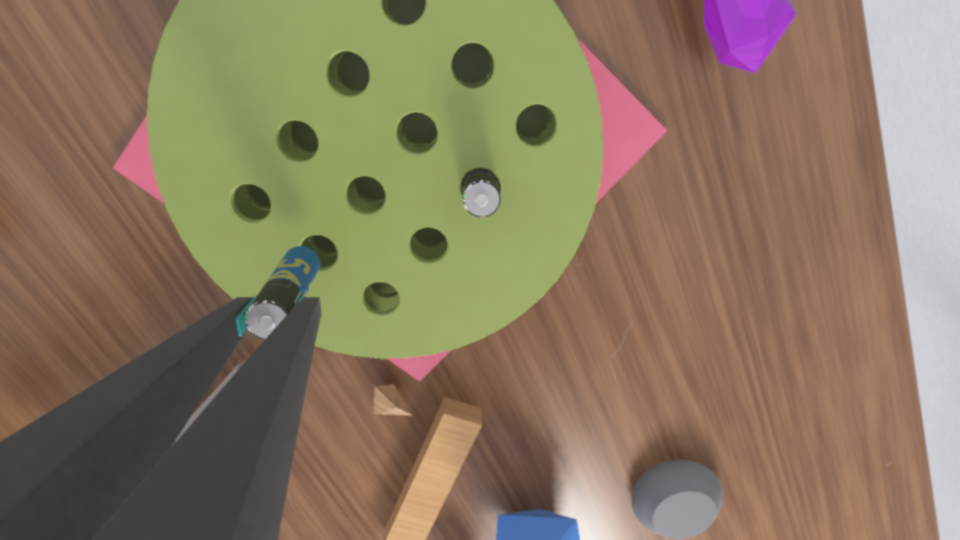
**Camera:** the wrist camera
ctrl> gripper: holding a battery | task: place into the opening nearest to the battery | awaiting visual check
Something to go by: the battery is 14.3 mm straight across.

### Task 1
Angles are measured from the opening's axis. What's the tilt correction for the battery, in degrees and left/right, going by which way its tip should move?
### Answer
3° right
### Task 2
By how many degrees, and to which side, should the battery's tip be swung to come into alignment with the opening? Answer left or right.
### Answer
3 degrees, right
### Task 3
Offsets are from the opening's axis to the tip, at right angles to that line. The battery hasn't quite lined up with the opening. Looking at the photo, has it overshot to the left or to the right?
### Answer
It has overshot to the left.
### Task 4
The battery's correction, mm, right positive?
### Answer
4.1 mm
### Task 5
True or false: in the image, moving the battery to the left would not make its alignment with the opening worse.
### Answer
False
